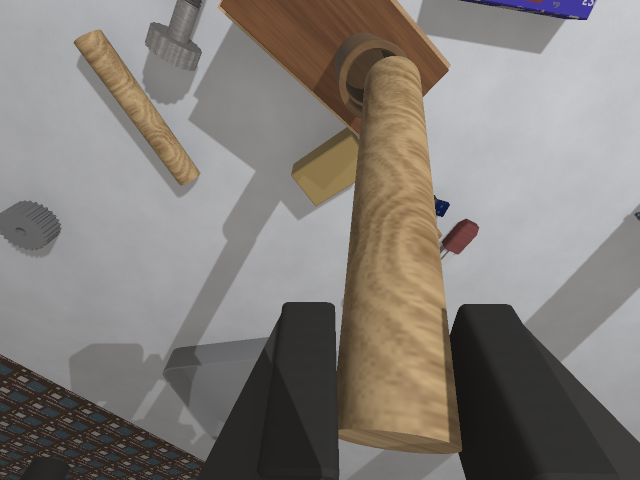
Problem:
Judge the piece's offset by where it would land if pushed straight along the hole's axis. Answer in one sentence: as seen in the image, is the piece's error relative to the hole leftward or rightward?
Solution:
Its error is rightward.
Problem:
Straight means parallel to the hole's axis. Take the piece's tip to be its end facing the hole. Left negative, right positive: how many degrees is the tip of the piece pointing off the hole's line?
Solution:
6°
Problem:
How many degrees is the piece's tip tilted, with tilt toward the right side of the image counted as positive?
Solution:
6°
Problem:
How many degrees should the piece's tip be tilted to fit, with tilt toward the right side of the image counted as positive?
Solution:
-6°
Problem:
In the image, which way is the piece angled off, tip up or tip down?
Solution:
Tip up
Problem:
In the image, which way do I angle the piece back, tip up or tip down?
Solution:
Tip down
